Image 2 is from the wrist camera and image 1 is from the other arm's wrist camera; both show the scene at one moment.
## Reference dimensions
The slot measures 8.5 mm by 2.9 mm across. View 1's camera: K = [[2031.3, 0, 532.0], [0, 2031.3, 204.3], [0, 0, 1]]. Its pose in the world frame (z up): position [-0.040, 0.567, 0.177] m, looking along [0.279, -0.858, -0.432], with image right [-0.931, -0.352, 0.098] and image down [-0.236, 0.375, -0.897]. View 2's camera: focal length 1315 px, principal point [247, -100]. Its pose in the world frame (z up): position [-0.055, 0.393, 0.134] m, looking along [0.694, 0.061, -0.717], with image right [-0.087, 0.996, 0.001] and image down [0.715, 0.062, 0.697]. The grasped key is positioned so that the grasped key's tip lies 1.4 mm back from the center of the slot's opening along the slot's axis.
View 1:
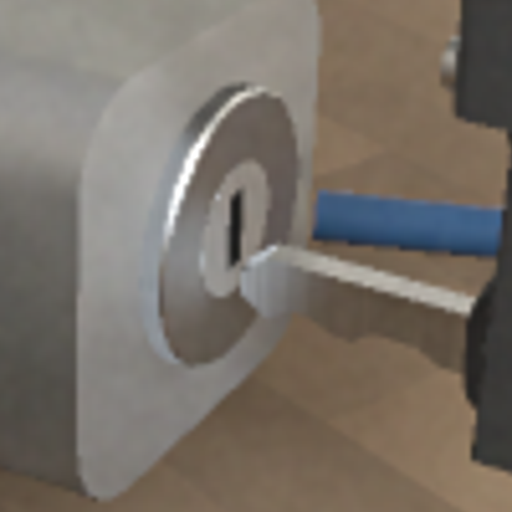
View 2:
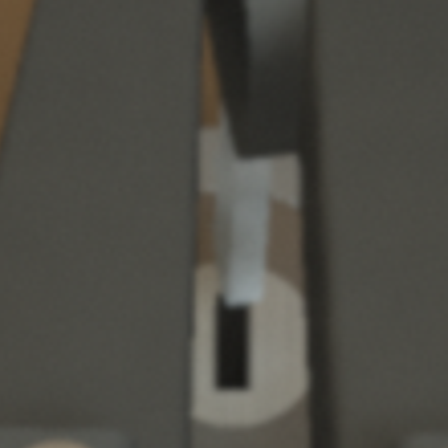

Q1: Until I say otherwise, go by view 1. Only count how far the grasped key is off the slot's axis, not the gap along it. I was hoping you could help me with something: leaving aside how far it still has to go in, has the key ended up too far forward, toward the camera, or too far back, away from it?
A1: back

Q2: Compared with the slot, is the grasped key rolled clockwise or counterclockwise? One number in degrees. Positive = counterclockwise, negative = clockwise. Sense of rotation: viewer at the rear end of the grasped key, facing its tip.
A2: +10

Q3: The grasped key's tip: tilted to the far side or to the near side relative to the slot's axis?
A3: near side

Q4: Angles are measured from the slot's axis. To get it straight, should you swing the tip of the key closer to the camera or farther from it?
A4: farther

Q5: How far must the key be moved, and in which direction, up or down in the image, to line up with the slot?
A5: 4.2 mm up

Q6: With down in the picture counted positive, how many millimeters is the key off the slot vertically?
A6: 4.2 mm

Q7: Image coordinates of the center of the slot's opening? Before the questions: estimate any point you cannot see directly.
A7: [235, 229]

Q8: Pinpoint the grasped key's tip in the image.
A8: [245, 274]

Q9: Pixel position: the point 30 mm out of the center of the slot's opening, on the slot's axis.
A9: [508, 302]

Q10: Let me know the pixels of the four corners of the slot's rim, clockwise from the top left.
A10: [229, 197], [243, 186], [240, 260], [226, 271]

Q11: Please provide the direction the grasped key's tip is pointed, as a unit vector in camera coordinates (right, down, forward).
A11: [-0.94, -0.25, 0.21]

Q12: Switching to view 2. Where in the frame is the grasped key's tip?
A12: [234, 278]

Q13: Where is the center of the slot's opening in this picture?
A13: [231, 340]

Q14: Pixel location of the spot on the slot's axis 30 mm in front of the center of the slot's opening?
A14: [267, 120]

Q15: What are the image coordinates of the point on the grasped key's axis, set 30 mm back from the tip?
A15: [247, 35]

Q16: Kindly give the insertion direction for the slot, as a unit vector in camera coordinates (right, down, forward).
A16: [-0.09, 0.71, 0.69]

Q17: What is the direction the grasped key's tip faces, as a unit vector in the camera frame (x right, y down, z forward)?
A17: [-0.03, 0.75, 0.67]

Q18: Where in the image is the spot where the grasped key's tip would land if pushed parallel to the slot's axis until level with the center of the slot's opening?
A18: [233, 287]

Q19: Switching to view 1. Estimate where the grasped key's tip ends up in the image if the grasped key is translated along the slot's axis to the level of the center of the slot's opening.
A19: [233, 271]

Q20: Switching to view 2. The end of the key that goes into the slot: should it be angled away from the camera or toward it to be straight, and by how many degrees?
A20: Away from the camera, 2°

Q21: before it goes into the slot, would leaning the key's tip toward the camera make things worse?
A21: yes
